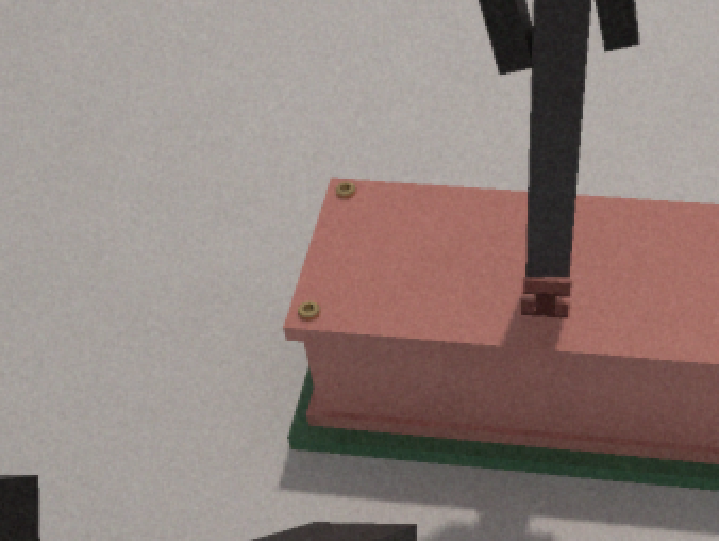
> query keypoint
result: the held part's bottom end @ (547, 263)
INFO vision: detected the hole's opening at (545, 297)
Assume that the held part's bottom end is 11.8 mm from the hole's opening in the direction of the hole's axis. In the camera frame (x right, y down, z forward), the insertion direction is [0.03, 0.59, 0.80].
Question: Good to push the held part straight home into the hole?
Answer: No. Twist the held part 5° clockwise, as seen from its upper end. Then guide it straight in.

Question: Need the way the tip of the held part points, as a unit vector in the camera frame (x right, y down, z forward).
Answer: [0.03, 0.59, 0.80]

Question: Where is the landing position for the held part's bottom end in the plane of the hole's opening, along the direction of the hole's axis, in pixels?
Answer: (545, 297)

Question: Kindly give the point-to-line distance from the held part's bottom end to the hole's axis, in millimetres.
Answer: 0 mm
